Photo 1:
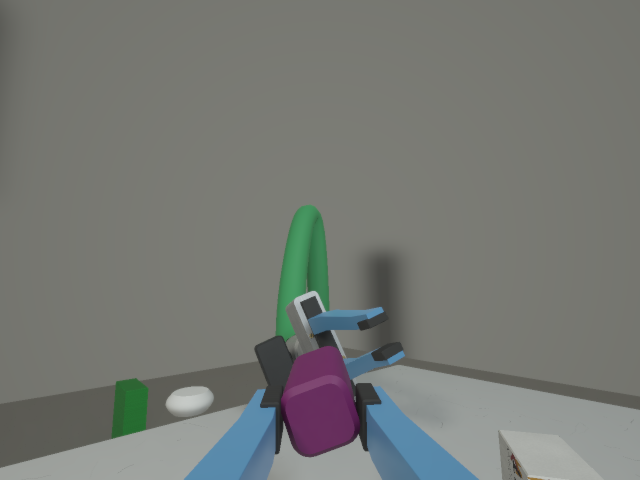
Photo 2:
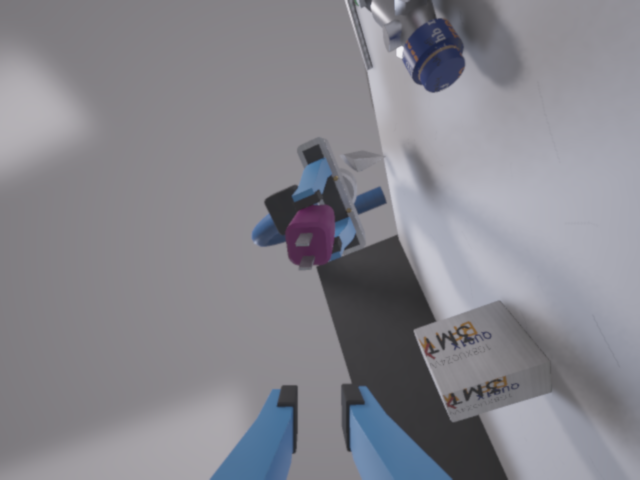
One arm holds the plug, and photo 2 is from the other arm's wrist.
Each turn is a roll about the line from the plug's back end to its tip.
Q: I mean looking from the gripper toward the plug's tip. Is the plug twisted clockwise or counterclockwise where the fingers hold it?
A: Counterclockwise

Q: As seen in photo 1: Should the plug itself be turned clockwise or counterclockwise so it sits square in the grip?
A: Clockwise

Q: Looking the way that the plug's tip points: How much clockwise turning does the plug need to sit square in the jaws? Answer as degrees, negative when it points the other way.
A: +19

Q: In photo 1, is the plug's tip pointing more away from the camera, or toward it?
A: Away

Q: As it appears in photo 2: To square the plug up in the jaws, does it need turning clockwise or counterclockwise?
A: Counterclockwise
